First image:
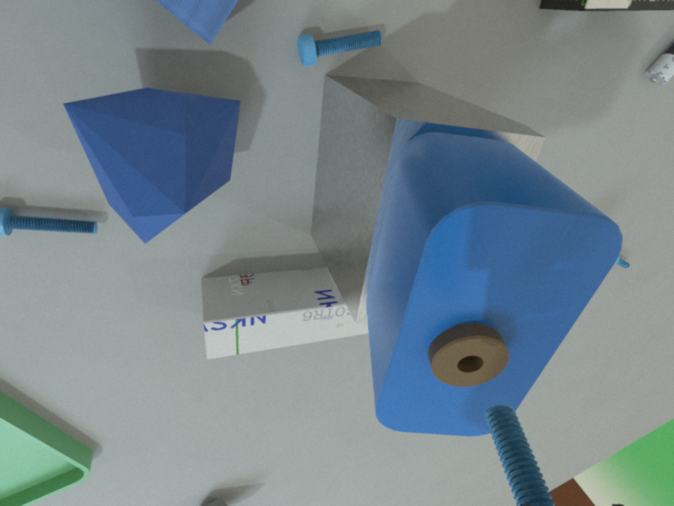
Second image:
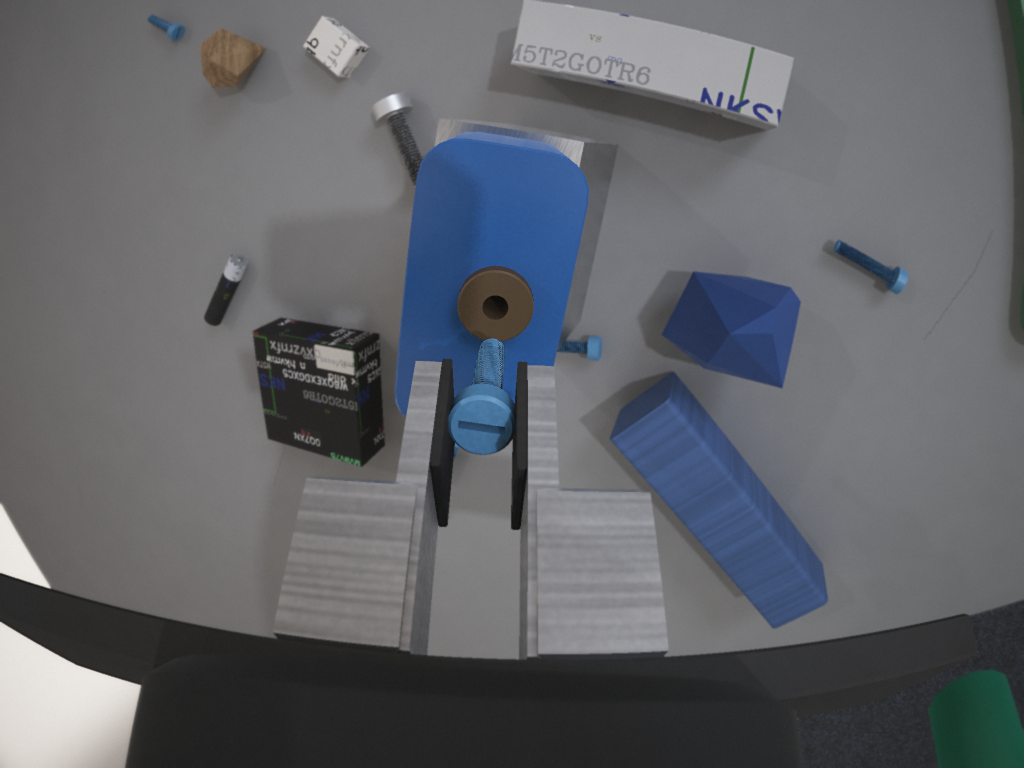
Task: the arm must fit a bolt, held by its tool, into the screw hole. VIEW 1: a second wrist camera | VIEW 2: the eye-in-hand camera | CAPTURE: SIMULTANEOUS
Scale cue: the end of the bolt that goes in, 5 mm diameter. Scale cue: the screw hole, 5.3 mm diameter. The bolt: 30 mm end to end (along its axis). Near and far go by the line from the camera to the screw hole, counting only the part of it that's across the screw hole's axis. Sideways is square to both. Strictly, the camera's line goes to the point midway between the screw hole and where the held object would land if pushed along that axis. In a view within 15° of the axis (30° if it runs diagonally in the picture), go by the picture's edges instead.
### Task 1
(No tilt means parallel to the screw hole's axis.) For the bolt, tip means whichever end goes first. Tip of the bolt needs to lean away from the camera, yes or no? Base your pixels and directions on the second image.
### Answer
No
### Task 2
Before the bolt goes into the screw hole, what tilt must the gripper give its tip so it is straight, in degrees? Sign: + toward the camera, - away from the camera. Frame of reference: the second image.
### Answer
+3°
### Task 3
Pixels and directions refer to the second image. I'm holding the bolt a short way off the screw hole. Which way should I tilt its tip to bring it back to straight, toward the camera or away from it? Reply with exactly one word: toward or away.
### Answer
toward
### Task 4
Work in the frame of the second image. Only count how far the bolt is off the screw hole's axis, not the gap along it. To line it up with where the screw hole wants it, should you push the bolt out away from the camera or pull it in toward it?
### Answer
Pull in
